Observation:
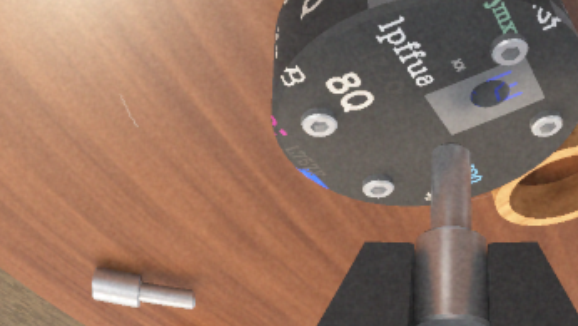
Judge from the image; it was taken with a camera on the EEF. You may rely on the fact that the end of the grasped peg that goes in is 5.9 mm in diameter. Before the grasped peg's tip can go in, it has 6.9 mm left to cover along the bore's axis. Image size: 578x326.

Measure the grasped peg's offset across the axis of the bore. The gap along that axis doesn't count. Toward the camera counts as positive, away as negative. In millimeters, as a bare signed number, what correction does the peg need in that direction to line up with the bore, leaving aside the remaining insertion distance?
3
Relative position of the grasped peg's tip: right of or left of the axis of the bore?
left
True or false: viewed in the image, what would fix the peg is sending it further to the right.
True
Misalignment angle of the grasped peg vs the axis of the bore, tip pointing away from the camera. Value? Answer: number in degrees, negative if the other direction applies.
-2
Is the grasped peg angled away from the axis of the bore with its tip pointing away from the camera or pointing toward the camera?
toward
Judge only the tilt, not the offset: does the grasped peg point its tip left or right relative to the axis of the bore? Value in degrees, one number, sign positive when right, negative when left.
10
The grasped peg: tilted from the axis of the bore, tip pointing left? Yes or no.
no
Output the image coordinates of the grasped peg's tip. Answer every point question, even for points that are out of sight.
(451, 149)
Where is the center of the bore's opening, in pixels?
(490, 94)
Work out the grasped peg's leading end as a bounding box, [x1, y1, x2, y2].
[438, 142, 463, 156]
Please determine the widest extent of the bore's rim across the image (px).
41 px
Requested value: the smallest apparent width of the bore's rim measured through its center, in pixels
26 px
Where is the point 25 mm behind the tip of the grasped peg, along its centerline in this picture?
(451, 297)
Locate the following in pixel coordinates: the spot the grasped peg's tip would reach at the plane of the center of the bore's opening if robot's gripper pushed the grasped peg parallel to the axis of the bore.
(443, 116)
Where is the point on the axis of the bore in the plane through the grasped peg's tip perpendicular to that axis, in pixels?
(500, 126)
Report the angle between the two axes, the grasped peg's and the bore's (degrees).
11°
